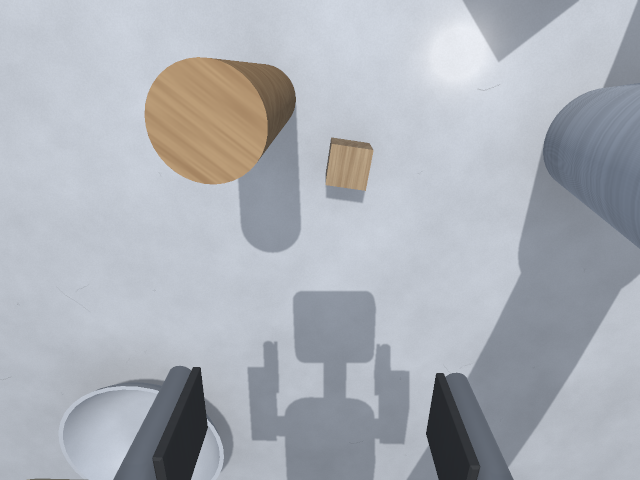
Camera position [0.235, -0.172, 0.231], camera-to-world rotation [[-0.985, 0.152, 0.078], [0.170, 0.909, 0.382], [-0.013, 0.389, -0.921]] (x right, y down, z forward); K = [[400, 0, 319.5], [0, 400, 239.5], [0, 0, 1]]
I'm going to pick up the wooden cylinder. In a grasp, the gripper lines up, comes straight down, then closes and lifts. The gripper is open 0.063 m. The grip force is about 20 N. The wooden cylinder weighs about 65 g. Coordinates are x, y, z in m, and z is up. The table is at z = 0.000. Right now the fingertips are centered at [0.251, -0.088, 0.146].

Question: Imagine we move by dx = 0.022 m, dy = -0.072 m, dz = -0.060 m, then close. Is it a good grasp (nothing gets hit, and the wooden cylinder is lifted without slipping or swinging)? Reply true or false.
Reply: true

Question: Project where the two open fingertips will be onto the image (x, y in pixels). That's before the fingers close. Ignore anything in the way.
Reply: [136, 123] and [314, 127]

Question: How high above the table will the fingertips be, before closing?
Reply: 0.085 m

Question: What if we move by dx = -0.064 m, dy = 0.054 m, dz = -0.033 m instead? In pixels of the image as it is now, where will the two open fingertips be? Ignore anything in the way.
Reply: [422, 419] and [582, 423]

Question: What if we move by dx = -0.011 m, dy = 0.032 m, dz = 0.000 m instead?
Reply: [268, 471] and [472, 477]

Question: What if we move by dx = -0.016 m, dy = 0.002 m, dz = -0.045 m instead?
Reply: [280, 307] and [445, 311]

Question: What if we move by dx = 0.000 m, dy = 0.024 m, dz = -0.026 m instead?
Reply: [243, 394] and [417, 398]

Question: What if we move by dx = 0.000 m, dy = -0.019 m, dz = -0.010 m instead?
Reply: [195, 319] and [417, 324]

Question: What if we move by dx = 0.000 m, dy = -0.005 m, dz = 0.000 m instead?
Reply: [200, 384] and [429, 390]

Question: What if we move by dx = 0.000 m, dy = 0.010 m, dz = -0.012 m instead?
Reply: [224, 392] and [423, 397]
